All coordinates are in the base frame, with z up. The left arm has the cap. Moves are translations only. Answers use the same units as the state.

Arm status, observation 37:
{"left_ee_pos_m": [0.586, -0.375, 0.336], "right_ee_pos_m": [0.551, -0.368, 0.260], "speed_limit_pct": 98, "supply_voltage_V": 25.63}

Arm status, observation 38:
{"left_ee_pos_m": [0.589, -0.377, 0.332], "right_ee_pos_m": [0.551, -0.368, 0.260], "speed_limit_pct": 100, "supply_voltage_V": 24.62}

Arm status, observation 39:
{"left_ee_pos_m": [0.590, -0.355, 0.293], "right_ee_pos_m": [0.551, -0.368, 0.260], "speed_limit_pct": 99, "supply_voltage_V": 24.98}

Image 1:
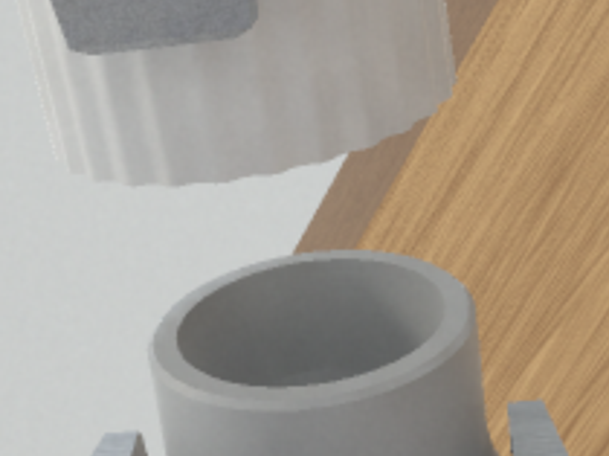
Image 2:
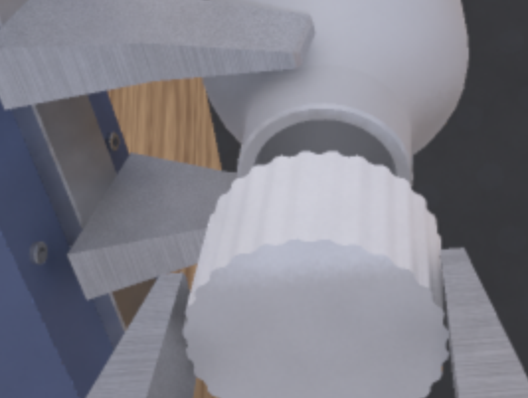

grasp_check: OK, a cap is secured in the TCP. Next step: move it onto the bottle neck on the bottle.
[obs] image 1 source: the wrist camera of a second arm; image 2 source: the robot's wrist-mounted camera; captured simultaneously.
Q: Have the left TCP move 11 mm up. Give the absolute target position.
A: [0.590, -0.355, 0.304]
